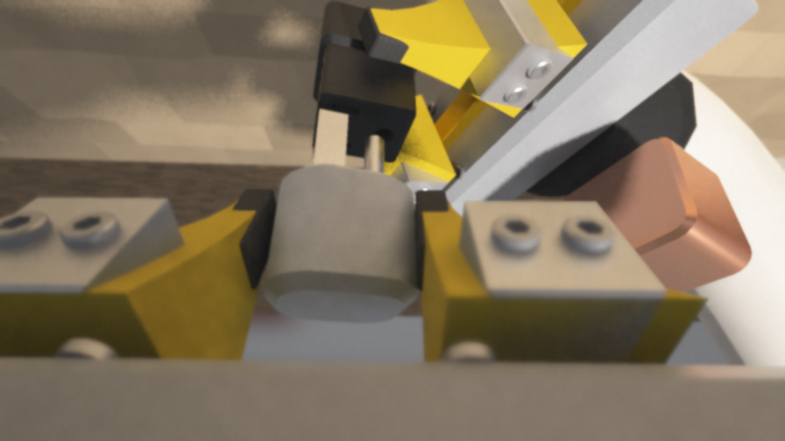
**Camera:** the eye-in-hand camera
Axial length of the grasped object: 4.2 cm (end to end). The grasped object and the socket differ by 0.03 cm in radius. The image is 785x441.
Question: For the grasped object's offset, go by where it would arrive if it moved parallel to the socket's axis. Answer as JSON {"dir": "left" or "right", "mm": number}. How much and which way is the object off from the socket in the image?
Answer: {"dir": "left", "mm": 2.7}
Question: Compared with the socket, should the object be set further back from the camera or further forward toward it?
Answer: Further back
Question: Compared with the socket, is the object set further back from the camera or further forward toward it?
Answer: Further forward
